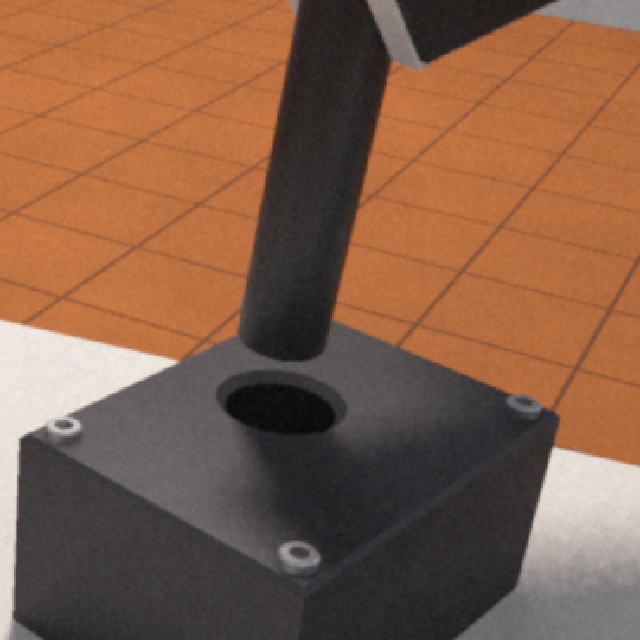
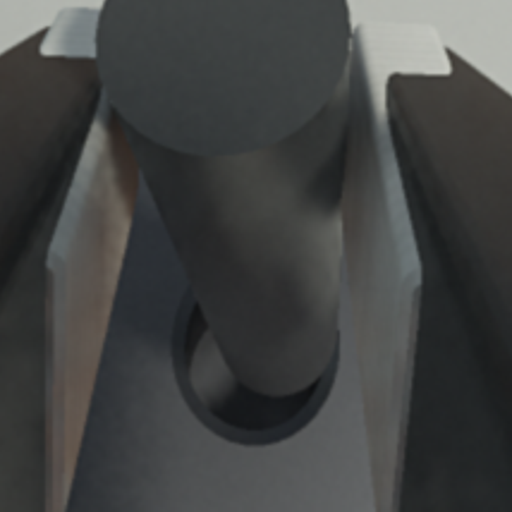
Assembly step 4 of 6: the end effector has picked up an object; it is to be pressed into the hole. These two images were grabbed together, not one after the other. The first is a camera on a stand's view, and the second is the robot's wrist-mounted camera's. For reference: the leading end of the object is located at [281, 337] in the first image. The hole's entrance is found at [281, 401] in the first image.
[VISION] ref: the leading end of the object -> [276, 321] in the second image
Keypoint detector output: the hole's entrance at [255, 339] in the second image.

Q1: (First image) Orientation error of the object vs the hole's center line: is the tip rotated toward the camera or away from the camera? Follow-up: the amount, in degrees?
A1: Away, 4.1°
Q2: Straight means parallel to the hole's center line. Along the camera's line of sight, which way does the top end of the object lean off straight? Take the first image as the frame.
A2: Toward the camera
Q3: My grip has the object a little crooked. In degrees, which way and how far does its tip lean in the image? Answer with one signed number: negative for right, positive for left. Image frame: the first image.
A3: 3.3°
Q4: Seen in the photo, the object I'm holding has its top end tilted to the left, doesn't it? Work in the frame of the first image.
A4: No
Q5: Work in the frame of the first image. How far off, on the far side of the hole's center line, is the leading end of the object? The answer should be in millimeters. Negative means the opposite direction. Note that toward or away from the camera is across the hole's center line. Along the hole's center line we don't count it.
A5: 1.8
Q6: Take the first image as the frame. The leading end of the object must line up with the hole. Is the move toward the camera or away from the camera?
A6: Toward
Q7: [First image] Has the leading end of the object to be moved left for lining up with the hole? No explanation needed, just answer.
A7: No
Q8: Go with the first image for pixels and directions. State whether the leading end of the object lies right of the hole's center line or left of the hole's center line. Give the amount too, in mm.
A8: Left, 1.6 mm
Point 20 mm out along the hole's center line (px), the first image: [295, 305]
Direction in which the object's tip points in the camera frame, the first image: [-0.11, 0.82, 0.56]
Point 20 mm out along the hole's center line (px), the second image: [260, 307]
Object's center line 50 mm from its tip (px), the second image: [254, 198]
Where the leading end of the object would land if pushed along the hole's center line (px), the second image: [272, 340]
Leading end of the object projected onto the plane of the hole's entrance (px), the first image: [273, 395]
